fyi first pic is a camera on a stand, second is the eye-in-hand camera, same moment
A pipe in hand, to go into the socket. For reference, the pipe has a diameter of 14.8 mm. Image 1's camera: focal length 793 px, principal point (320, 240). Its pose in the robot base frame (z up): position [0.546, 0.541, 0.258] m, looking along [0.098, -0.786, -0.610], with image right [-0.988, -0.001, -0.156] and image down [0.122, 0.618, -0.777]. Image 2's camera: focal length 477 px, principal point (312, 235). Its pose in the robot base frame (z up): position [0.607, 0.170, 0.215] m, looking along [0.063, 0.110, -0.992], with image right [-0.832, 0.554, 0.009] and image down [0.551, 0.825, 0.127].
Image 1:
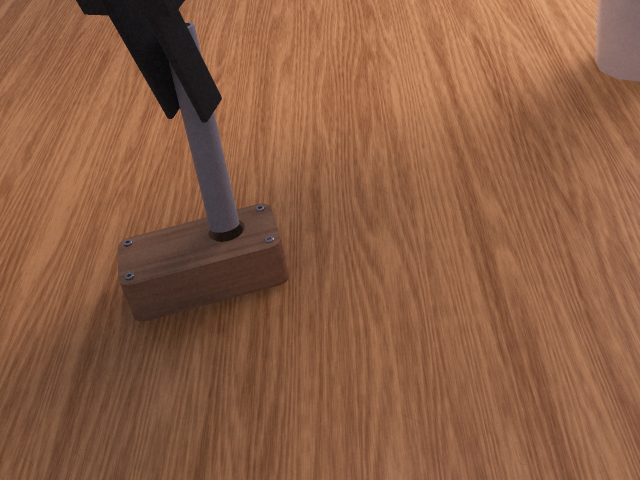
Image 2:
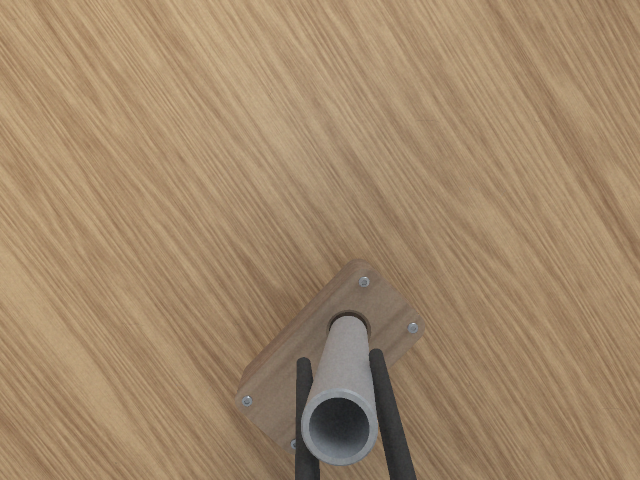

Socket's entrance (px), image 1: (226, 230)
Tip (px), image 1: (224, 225)
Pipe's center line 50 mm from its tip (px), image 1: (201, 129)
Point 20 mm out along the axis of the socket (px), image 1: (217, 197)
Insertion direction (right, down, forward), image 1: [0.16, 0.78, 0.61]
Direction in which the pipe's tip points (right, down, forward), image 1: [0.15, 0.88, 0.46]
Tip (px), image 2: (348, 334)
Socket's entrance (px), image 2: (348, 331)
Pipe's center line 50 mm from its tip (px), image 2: (345, 366)
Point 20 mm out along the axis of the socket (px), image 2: (353, 350)
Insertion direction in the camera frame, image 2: [-0.01, -0.13, 0.99]
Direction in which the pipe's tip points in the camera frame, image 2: [0.09, 0.03, 1.00]
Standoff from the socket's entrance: 2.9 mm
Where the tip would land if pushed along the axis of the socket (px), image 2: (347, 332)
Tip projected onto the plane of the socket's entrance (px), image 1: (225, 230)

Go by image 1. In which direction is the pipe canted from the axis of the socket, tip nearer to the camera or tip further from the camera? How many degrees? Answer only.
Nearer, 10.1°

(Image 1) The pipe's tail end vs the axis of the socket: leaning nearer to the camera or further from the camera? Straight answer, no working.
Further

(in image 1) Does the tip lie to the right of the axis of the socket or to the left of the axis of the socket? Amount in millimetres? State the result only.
Left, 0.4 mm

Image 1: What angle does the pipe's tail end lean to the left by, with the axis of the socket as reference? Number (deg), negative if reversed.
-2.7

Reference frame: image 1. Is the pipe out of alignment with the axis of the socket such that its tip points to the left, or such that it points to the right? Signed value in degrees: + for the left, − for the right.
2.7
